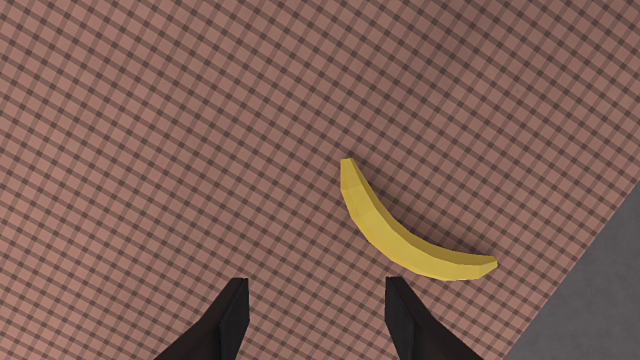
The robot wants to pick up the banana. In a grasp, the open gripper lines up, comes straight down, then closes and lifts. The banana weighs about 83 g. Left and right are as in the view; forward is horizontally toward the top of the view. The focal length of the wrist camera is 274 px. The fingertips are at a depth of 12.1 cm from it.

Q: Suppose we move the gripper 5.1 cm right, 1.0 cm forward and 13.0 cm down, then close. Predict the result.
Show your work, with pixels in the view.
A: Open fingertips: (339, 209) and (405, 208)
Their height above the table: 0.9 cm
Way in: clear.
The fingers overlap it by 1.7 cm from their tips.
Width at the pads: 4.6 cm
Once gripped, the pads press on it about 5° from head-on.
Weight: about 83 g
Center of mass: (406, 238), 4.5 cm horizontally from the middle of where it's gripped
The pads can hold that.
Answer: It's held firmly, and lifts cleanly.

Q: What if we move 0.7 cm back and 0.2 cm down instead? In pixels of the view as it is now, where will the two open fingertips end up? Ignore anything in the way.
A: (250, 310) and (383, 309)

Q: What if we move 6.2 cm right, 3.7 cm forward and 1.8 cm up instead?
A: (405, 228) and (568, 227)
